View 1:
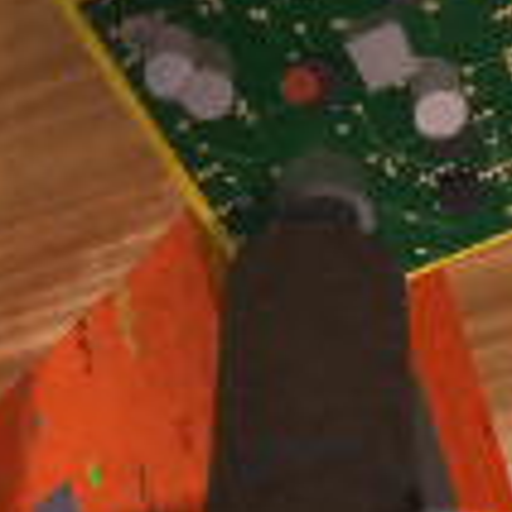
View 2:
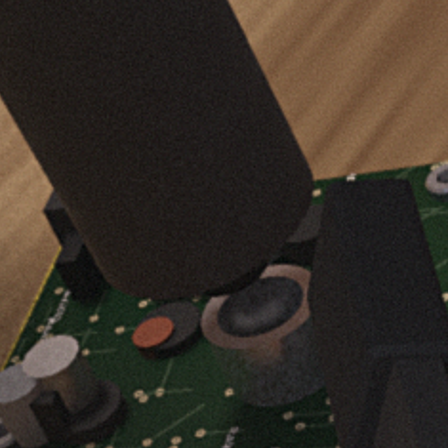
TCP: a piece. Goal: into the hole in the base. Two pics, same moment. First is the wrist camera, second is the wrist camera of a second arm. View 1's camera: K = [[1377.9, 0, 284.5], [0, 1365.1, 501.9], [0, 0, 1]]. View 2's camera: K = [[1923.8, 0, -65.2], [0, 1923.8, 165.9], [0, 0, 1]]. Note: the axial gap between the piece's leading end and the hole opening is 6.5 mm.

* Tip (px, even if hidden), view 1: (313, 261)
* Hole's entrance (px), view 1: (324, 225)
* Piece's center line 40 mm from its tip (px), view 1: (314, 500)
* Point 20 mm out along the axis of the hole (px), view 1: (334, 327)
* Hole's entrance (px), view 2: (259, 306)
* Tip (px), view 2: (230, 268)
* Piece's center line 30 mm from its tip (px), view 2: (99, 22)
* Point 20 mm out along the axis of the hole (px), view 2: (184, 145)
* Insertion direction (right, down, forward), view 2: [0.43, 0.78, 0.46]
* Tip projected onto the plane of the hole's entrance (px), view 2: (254, 318)
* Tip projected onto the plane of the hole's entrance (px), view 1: (311, 230)

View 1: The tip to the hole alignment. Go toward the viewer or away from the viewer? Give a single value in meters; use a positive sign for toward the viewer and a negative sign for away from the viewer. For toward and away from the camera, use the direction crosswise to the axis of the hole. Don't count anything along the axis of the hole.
0.0006

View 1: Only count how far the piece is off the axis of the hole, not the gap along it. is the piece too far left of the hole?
yes

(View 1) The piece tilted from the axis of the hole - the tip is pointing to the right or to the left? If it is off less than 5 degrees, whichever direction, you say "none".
none

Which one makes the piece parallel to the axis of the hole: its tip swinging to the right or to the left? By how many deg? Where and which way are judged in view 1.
Left, 3 degrees

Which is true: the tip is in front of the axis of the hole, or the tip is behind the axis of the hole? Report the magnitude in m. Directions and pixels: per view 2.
In front, 0.0015 m

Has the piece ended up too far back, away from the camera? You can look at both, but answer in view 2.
No
